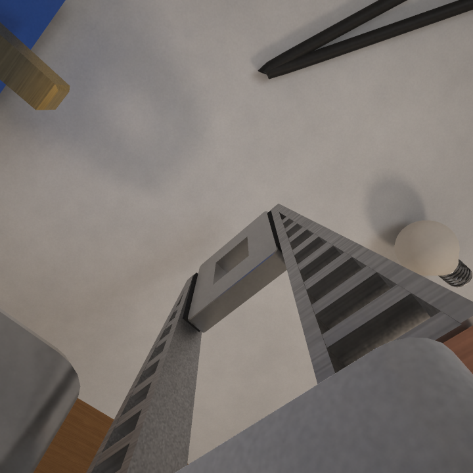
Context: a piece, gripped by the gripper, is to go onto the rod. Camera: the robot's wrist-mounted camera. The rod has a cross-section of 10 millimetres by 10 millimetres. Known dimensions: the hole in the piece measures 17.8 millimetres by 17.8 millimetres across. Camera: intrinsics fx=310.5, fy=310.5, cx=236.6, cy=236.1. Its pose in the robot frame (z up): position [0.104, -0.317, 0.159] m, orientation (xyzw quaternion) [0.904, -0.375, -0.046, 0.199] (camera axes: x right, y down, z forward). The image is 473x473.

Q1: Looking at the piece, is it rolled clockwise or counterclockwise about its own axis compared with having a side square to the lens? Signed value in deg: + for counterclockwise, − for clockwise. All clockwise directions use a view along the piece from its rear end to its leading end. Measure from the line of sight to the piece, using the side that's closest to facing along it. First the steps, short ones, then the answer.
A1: Across its leading end, its midline runs from [193, 289] to [271, 226]
Square to the camera, that would run from [193, 297] to [267, 221]
So it's rolled about 20° counterclockwise
So: 20
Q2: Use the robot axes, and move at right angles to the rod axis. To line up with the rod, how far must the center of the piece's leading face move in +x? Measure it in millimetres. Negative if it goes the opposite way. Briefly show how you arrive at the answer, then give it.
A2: Move down in the image ≈ -1.5 mm, along [-0.95, 0.00, 0.31]
Move away from the camera ≈ 1.4 mm, along [-0.31, 0.00, -0.95]
x: -1.5 × -0.95 + 1.4 × -0.31 = 1.0 mm
So: 1.0
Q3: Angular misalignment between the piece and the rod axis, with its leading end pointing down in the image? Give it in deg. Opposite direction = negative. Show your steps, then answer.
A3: Leading end at [230, 259]
10 mm back along its center line: [248, 276]
If it were straight, that would be at [248, 274]
The difference has a component of 1.2 px down in the image
At about 2.51 px/mm, that's 1.2 / 2.51 = 0.5 mm
Its rear end leans asin(0.5 / 10) = 3° that way, so its leading end points up in the image
So: -3
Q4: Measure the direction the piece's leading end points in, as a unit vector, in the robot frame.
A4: [0.03, 1.00, -0.05]
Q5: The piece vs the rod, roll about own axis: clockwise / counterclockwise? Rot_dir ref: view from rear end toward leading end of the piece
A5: counterclockwise
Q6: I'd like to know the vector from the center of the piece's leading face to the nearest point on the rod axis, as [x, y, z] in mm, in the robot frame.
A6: [1.0, 0.0, -1.8]
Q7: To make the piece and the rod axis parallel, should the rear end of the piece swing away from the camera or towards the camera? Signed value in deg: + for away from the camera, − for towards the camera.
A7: 2
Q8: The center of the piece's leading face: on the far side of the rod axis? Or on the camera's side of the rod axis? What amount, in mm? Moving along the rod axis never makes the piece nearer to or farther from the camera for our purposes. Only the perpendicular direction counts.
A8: camera's side, 1.4 mm
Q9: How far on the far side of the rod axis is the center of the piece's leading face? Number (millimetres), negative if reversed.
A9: -1.4
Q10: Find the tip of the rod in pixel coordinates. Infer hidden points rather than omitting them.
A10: [56, 100]
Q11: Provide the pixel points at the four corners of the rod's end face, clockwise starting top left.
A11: [58, 90], [69, 91], [55, 109], [43, 110]
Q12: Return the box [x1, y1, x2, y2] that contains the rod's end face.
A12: [43, 90, 69, 110]
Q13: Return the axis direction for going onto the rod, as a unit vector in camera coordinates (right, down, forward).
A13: [-0.70, -0.64, -0.33]
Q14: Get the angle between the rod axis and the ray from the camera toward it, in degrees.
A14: 73°
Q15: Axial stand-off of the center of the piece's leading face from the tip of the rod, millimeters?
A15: 78.1 mm
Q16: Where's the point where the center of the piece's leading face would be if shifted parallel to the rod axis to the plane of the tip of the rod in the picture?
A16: [52, 103]
